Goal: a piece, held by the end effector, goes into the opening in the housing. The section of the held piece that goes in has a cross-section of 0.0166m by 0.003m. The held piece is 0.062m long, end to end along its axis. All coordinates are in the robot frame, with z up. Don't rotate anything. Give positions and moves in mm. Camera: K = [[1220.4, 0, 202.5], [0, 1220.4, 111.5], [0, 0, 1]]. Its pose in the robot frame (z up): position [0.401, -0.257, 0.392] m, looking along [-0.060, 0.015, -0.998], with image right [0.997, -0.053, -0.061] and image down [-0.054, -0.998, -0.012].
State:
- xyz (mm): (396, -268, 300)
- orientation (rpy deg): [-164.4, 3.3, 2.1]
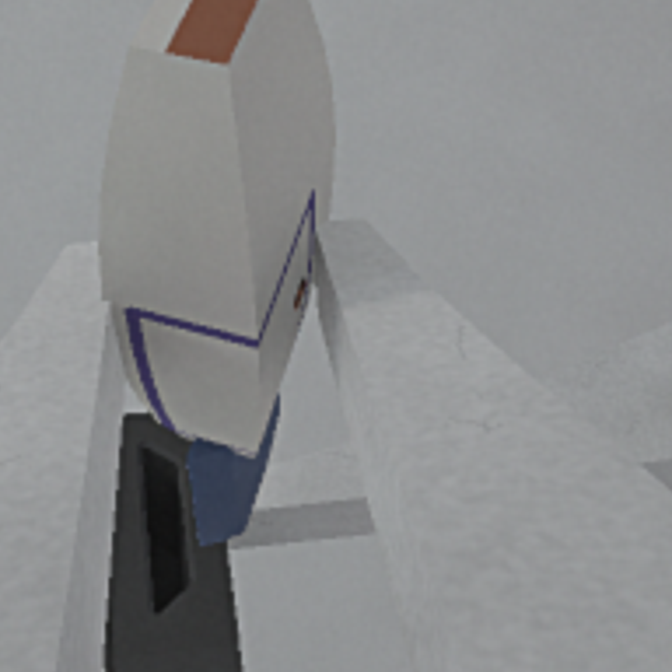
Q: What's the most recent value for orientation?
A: [-164.4, 3.3, 2.1]
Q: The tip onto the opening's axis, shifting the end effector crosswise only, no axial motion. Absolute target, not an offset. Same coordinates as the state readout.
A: (388, -269, 302)
